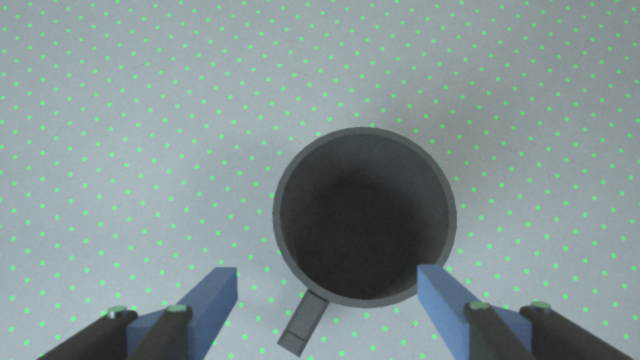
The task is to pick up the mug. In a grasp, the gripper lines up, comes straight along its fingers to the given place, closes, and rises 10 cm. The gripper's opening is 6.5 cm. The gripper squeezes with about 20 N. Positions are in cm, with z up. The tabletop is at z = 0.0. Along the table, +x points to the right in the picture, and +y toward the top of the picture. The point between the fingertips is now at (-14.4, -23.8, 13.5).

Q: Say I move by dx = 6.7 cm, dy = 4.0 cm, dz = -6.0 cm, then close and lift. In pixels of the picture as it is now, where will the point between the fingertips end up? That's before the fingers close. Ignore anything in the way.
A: (456, 207)

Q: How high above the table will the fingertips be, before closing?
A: 7.5 cm

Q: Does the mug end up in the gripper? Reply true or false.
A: true

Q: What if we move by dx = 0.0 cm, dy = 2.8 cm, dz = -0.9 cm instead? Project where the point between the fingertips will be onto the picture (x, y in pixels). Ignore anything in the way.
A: (326, 210)

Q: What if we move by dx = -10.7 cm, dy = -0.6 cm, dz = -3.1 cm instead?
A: (77, 300)
